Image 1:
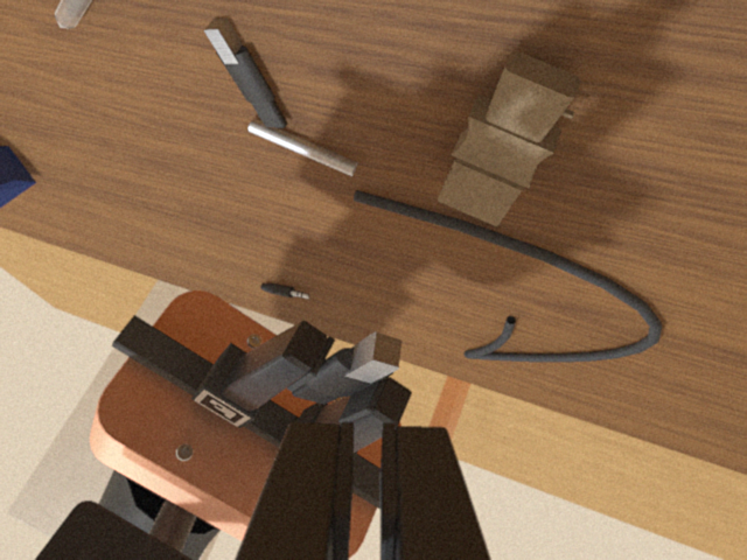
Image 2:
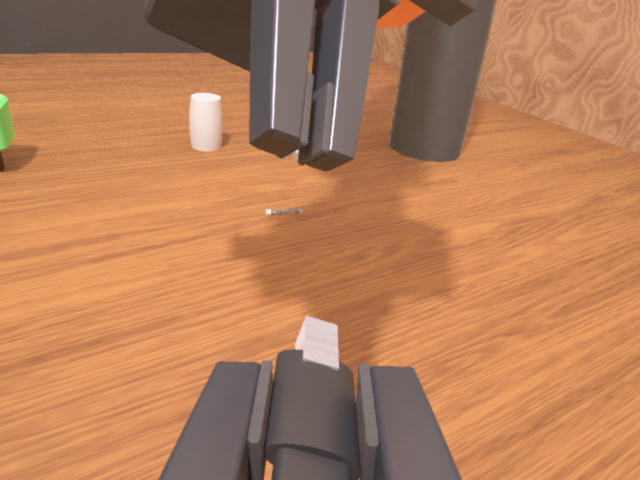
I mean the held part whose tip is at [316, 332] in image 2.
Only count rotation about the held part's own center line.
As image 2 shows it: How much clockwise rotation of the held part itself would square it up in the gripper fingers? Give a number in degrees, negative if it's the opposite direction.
-18
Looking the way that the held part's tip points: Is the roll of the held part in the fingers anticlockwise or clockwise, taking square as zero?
Clockwise
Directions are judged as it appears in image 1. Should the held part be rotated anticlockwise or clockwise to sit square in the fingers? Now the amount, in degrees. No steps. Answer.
Clockwise, 18°
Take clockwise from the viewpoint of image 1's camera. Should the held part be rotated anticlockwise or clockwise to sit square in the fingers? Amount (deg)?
Clockwise, 18°
